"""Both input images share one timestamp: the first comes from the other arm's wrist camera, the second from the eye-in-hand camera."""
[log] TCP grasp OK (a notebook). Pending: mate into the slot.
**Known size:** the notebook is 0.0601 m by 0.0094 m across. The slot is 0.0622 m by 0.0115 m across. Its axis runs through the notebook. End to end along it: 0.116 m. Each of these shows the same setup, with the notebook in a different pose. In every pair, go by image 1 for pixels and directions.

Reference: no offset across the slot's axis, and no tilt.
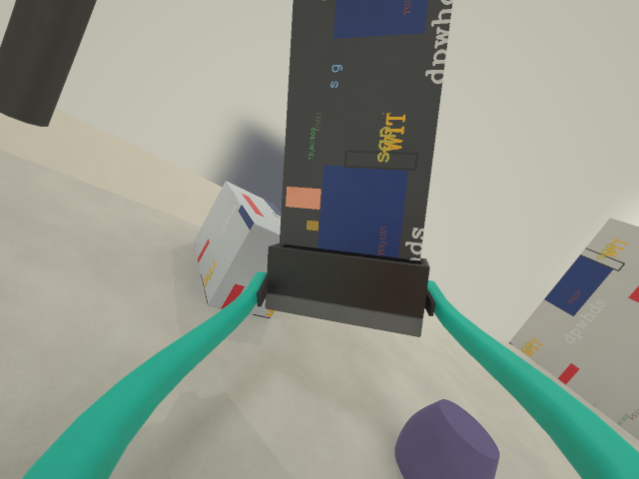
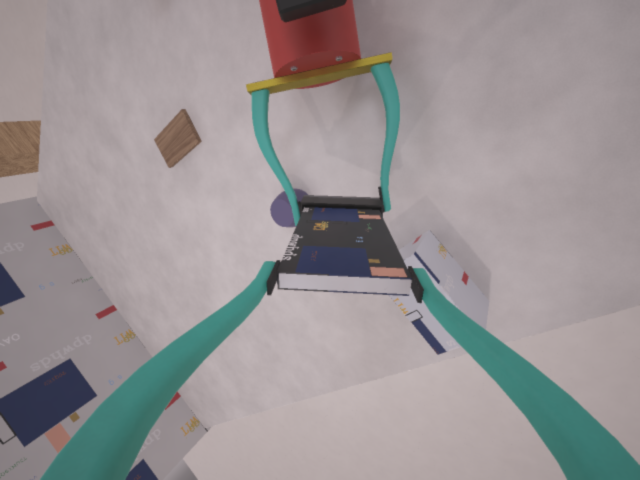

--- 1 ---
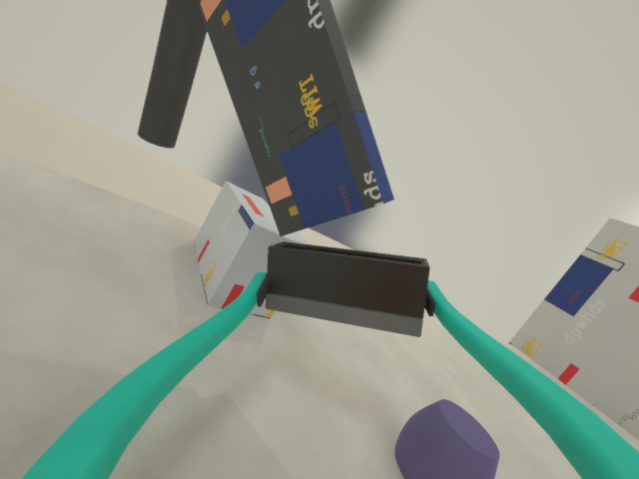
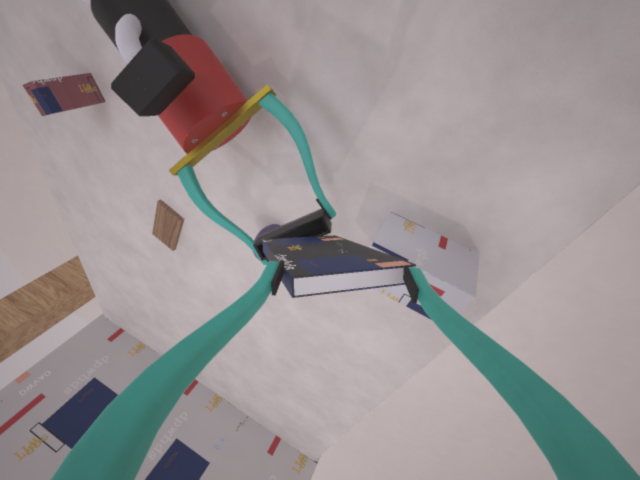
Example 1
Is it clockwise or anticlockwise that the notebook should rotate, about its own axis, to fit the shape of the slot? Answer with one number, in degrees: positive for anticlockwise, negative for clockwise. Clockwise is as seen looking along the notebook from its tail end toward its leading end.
25

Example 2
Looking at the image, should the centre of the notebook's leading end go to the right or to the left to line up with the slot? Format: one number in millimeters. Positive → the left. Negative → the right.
-9
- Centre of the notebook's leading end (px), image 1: (330, 220)

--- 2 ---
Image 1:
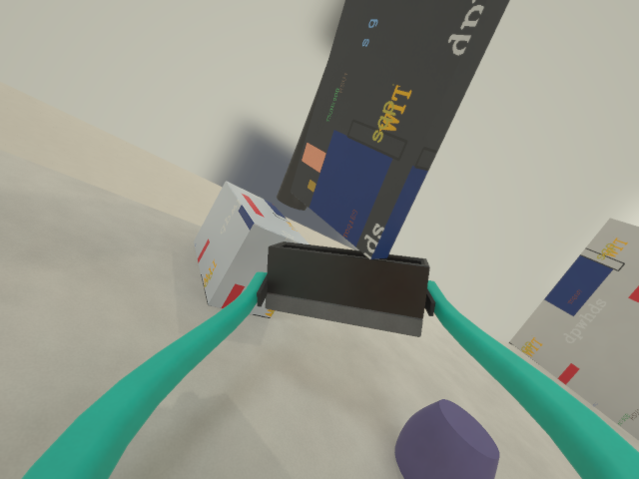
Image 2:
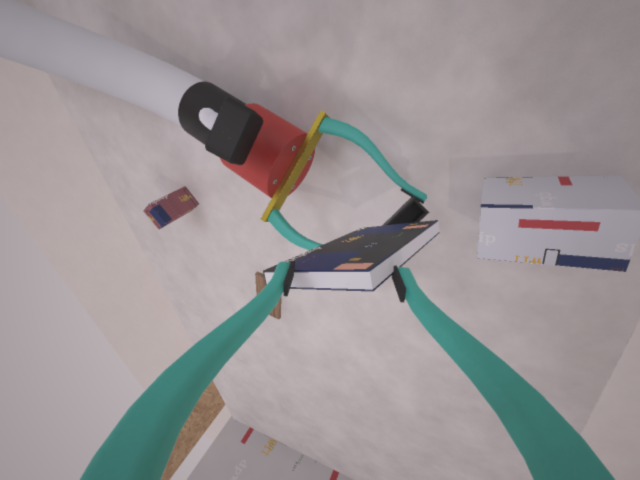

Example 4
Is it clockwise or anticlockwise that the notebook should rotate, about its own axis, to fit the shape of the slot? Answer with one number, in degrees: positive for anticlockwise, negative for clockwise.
36

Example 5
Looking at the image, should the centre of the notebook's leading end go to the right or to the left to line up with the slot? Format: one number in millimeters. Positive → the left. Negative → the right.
-8
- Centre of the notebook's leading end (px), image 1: (332, 220)
